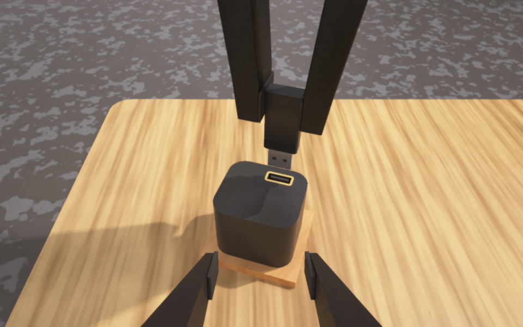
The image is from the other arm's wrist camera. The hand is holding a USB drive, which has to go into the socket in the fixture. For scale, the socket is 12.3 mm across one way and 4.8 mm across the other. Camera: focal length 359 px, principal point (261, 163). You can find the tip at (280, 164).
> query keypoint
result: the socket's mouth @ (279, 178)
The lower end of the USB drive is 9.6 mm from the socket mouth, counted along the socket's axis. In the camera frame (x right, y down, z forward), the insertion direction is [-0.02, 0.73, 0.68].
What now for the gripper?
It's lined up and straight, so push it straight in.
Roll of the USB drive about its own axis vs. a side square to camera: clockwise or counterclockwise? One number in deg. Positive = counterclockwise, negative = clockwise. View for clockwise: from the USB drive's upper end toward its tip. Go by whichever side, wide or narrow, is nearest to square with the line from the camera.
-12
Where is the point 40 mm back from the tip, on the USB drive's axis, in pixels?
(285, 96)
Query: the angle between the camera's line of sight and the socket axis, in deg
45 degrees
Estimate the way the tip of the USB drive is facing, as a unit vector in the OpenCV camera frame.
[-0.02, 0.73, 0.68]
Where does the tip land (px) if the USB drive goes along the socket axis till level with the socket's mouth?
(279, 178)
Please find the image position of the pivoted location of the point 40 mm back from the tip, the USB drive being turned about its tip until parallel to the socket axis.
(285, 96)
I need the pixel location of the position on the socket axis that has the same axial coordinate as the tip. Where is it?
(280, 165)
